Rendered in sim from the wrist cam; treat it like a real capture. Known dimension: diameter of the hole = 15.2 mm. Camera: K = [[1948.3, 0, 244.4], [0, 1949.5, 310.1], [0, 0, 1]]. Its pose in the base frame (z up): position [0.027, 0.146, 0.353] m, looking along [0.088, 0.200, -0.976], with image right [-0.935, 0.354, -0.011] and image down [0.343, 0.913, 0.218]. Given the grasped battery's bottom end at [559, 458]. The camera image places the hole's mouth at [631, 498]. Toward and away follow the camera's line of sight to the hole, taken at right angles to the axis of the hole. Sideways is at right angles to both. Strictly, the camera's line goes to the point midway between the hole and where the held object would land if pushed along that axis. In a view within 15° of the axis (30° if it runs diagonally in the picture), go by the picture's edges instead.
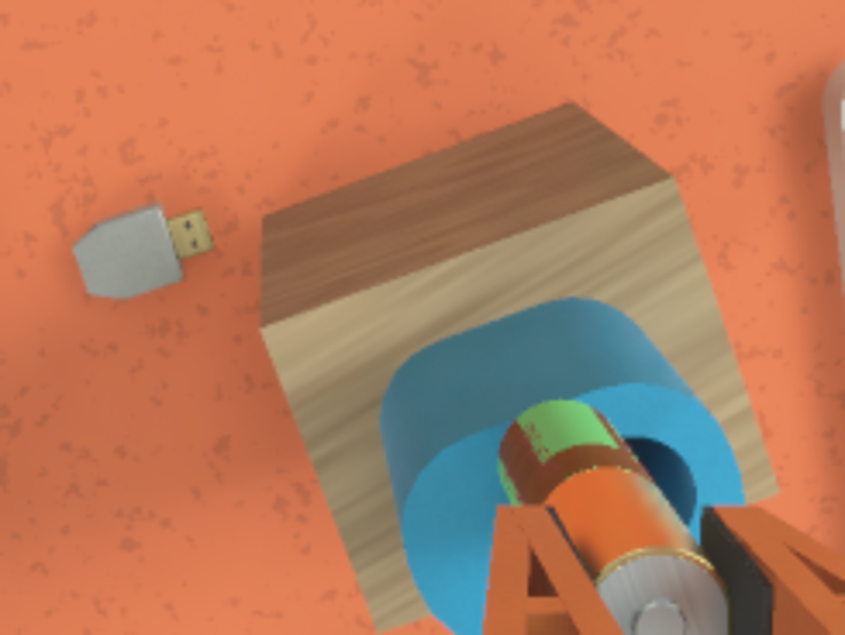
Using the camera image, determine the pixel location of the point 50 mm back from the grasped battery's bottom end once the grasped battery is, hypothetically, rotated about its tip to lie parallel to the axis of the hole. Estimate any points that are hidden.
[640, 622]
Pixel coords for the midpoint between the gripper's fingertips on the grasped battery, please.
[624, 570]
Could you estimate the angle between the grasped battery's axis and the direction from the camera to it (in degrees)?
20°
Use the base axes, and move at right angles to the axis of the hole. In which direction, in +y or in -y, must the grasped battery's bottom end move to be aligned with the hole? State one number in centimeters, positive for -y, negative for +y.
-0.8
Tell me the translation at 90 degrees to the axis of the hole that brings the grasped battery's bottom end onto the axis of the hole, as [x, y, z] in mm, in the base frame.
[-6.3, 8.0, 0.0]
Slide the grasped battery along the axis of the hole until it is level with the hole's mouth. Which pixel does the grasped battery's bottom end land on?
[557, 455]
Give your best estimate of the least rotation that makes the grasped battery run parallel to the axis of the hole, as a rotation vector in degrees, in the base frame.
[1, 1, 0]
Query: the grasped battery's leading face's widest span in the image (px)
125 px
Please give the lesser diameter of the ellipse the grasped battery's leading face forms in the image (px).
117 px
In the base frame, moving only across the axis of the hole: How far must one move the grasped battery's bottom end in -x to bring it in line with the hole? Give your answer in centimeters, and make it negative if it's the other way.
0.6
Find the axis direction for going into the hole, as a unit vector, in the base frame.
[0.00, 0.00, -1.00]
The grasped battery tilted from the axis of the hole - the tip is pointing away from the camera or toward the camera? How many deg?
Toward, 1°
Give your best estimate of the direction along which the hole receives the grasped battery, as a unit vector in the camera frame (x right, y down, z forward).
[0.01, -0.22, 0.98]
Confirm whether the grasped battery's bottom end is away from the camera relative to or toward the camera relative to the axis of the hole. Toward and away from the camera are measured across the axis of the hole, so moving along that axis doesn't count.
Toward
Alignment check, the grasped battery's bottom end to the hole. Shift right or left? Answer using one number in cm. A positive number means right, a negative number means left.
0.5
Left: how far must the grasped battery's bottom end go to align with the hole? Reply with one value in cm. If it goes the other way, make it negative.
-0.5
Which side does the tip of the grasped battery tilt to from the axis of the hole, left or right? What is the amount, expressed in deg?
Left, 1°
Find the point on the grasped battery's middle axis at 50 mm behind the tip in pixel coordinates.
[656, 623]
